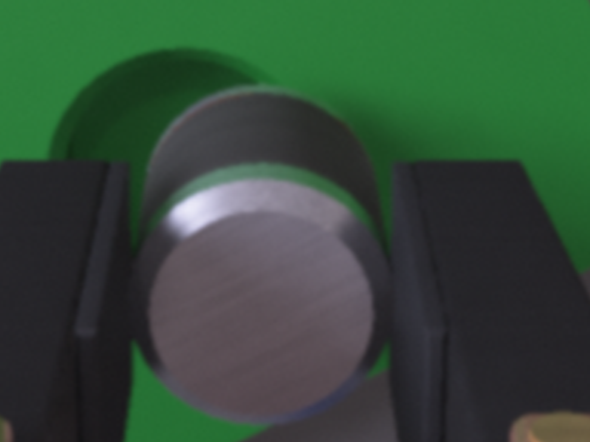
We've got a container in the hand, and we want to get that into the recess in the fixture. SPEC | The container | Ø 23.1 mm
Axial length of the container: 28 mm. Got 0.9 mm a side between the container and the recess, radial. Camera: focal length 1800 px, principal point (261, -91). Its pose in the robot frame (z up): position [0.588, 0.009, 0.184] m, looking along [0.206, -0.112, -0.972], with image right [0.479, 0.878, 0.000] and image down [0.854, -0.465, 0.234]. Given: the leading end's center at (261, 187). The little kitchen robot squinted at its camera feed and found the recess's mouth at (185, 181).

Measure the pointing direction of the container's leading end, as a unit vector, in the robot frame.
[0.00, 0.00, -1.00]
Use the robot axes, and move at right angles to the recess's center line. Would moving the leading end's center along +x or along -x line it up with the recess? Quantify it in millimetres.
3.7 mm -x
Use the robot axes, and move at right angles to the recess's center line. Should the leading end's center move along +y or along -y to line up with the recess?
-y
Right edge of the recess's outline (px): (307, 187)
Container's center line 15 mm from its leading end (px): (261, 249)
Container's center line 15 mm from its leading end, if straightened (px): (261, 249)
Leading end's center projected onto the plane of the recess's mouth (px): (261, 181)
